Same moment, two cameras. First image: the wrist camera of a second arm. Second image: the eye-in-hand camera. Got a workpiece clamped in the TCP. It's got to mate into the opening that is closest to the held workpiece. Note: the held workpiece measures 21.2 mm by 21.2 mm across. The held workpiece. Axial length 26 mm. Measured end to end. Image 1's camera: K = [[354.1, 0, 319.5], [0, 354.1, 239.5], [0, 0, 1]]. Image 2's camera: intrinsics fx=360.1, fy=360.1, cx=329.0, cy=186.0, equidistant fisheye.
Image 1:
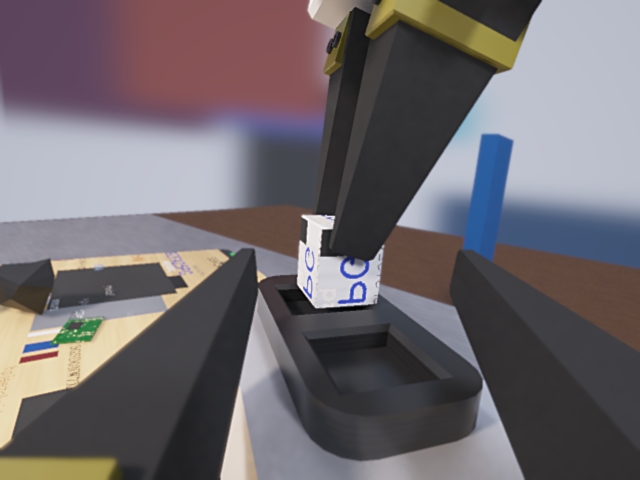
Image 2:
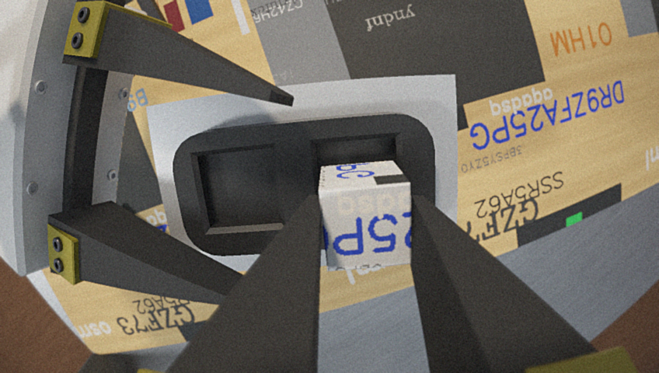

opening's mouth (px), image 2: (359, 180)

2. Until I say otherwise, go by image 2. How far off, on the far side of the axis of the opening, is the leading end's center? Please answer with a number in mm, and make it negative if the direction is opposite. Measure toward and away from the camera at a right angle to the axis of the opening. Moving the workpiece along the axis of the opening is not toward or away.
5
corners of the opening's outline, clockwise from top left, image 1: (278, 285), (339, 282), (368, 307), (295, 313)

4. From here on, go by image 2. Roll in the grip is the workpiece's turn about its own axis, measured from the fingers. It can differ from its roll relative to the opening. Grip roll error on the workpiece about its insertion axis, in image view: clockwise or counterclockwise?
counterclockwise
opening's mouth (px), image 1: (320, 296)
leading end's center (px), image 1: (334, 294)
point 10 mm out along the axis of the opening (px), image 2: (362, 189)
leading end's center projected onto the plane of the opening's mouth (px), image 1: (334, 295)

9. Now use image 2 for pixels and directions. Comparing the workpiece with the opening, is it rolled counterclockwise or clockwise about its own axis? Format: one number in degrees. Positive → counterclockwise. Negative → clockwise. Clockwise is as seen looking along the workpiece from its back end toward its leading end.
0.1
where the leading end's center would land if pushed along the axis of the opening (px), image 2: (359, 196)
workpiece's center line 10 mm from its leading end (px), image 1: (337, 267)
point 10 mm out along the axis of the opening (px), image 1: (322, 267)
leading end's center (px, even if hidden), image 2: (359, 197)
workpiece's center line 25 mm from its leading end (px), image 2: (367, 228)
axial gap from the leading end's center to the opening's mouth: 0 mm

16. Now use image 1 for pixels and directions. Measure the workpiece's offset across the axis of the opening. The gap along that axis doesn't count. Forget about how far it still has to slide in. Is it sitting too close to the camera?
No

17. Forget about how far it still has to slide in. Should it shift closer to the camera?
Yes
